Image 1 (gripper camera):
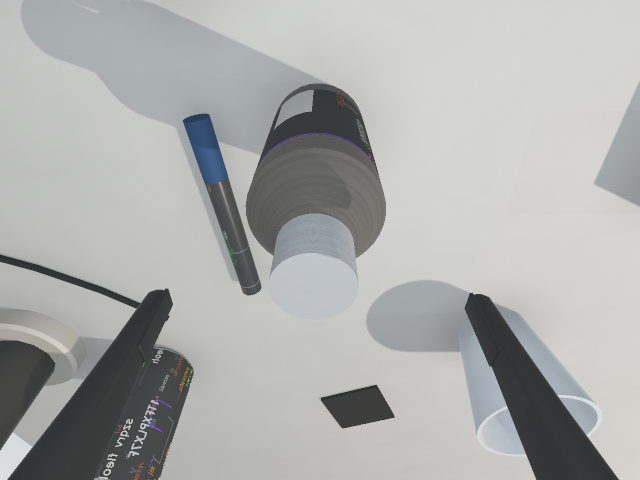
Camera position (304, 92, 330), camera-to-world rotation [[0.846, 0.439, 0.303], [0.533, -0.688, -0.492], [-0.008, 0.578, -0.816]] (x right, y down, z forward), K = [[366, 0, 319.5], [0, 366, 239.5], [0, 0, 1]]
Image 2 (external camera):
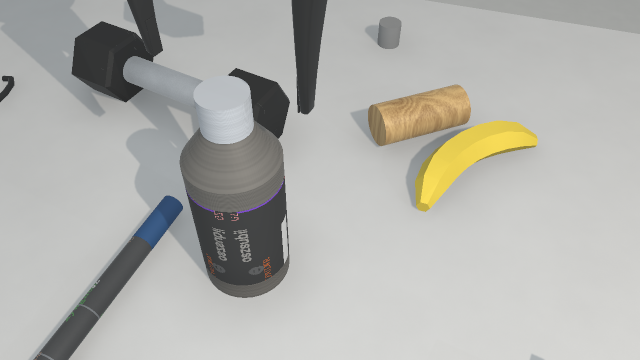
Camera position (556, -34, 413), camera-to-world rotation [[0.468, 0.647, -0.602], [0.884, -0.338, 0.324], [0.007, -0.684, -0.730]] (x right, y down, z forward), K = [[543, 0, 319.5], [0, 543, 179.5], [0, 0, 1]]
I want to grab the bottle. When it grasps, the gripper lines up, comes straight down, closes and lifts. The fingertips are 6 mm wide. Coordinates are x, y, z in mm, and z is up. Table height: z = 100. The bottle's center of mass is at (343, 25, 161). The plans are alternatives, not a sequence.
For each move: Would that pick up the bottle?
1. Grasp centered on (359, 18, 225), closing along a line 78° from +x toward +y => No
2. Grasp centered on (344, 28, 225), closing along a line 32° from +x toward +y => Yes
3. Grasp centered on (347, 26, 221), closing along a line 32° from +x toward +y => Yes
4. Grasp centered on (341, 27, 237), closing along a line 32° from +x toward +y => Yes
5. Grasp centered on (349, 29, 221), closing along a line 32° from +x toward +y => Yes
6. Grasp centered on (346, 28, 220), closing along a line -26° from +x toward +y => Yes
